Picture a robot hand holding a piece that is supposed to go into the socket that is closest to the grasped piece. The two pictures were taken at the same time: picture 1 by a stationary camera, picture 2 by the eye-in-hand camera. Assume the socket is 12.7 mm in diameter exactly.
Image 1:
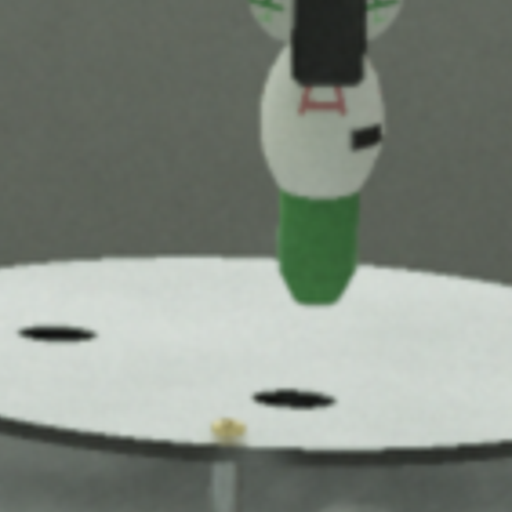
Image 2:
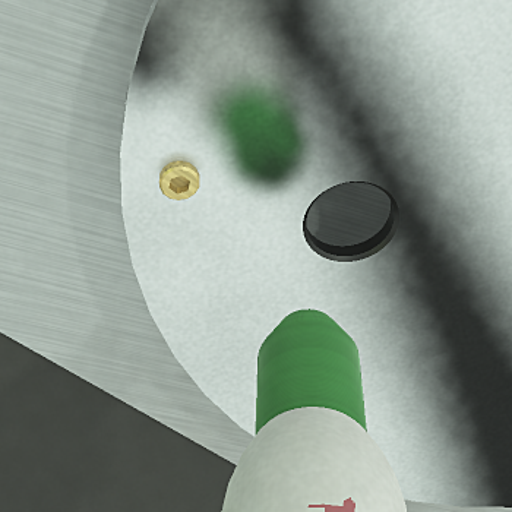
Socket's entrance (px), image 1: [293, 399]
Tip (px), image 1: [316, 299]
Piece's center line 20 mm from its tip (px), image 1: [320, 174]
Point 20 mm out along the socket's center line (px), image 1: [299, 273]
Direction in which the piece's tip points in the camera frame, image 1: [-0.02, 0.92, 0.39]
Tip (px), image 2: [307, 332]
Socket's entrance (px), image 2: [351, 222]
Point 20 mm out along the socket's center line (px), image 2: [382, 319]
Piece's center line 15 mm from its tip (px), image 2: [310, 425]
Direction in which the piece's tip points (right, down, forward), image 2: [-0.01, -0.45, 0.90]
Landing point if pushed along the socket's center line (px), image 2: [288, 243]
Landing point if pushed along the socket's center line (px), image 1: [310, 413]
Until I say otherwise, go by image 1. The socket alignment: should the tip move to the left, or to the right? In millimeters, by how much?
Left, 2.7 mm
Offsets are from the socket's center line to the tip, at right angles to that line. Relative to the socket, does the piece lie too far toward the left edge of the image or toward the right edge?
It lies too far toward the right edge.
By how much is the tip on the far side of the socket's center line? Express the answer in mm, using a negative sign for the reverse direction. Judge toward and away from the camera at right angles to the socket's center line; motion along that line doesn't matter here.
-8.9
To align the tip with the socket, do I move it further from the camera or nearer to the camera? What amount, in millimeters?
Further, 8.9 mm
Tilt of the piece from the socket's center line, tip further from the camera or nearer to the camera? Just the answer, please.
Further
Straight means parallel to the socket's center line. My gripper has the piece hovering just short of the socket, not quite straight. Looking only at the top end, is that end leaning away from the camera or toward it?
Toward the camera.
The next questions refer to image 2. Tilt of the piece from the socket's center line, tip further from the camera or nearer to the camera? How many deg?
Further, 2°
